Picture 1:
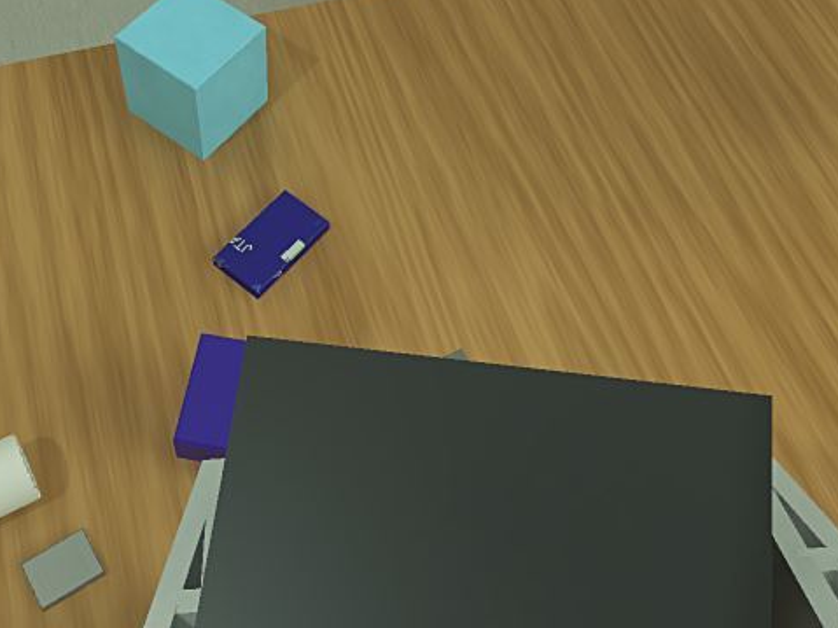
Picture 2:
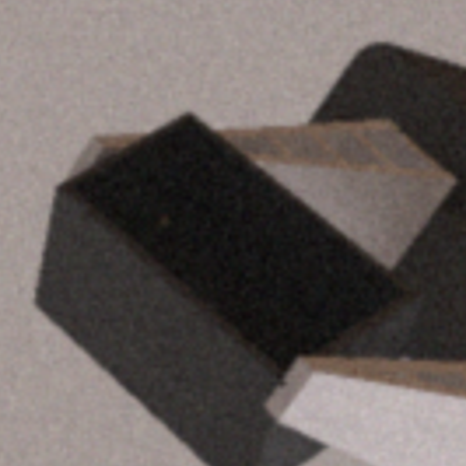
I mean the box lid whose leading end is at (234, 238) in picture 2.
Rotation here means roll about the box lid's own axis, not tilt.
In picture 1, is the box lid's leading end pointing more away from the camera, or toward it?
Away
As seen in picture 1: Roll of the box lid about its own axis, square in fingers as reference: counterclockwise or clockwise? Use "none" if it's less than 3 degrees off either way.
Clockwise
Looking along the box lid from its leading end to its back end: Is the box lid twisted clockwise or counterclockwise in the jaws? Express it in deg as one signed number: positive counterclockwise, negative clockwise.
12.9
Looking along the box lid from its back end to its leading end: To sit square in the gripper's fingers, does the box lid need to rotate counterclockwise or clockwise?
Counterclockwise
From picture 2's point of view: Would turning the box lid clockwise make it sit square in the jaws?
Yes
